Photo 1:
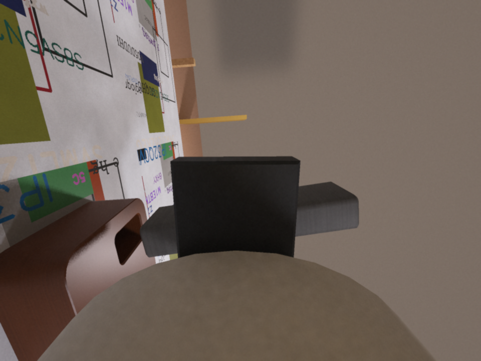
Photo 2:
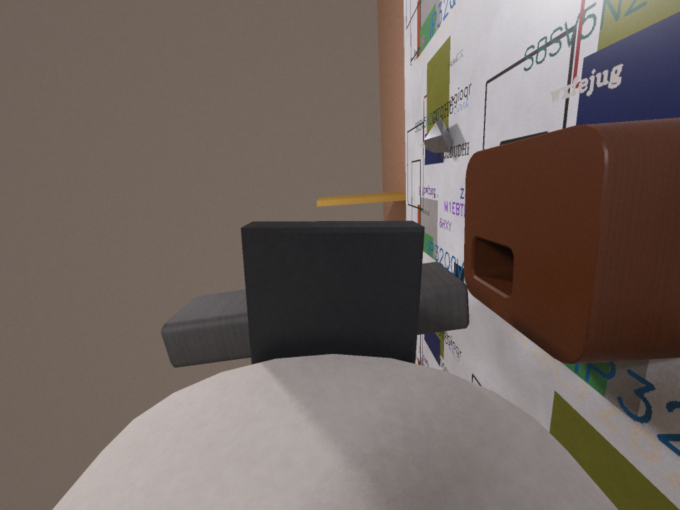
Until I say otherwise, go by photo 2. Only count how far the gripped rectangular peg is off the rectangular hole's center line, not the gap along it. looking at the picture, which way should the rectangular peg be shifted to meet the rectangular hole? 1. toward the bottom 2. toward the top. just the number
2
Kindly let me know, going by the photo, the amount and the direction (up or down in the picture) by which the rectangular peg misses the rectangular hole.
Down, 11 mm
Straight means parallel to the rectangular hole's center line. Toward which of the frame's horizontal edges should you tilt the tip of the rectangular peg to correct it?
Toward the bottom edge
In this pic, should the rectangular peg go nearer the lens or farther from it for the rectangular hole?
Farther
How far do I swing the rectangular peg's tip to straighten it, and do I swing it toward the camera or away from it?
2°, away from the camera
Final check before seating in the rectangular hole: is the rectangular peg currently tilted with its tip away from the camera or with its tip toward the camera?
It is tilted with its tip 2° toward the camera.
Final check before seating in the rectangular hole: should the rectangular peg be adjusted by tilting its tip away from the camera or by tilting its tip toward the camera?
It should be adjusted by tilting its tip 2° away from the camera.
